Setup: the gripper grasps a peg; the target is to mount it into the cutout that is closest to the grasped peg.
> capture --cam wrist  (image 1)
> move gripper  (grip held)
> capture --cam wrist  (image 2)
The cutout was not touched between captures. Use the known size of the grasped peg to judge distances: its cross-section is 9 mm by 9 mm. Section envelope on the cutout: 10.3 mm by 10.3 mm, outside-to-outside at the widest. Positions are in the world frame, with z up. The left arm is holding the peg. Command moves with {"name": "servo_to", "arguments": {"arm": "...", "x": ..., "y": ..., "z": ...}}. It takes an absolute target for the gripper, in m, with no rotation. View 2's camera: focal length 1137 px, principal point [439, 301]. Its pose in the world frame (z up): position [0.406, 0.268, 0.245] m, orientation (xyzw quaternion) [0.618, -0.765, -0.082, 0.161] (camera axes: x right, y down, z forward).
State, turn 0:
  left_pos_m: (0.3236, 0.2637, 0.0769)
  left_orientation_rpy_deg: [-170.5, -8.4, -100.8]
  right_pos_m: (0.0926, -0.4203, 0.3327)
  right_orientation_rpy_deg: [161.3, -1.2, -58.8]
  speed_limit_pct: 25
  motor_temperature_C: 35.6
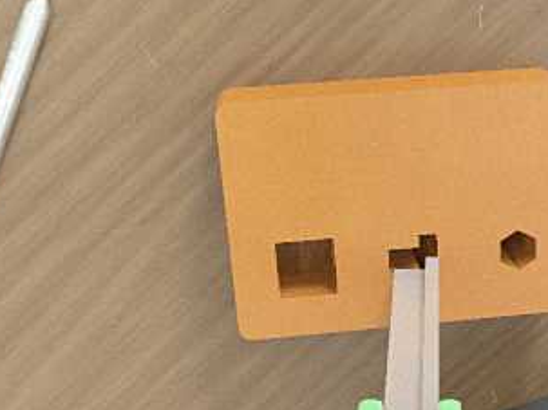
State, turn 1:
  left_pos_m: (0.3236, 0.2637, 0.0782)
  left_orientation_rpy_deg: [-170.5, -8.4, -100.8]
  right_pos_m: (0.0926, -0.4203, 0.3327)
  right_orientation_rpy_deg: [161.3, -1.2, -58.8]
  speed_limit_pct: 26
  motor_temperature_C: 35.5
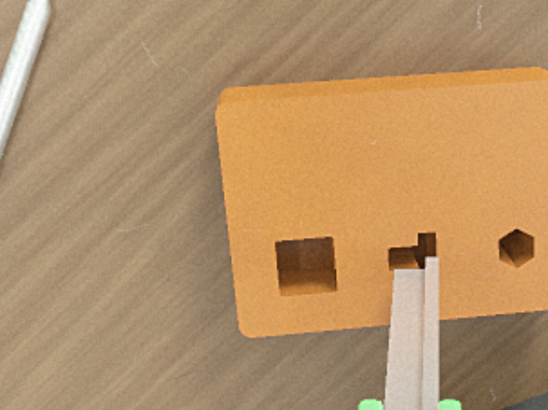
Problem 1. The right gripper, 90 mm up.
{"name": "servo_to", "arguments": {"arm": "right", "x": 0.0926, "y": -0.4203, "z": 0.4227}}
